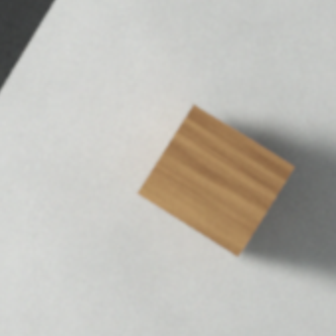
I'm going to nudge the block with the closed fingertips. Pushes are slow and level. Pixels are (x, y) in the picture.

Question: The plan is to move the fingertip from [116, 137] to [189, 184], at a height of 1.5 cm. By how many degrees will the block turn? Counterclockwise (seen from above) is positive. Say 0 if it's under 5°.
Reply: 16
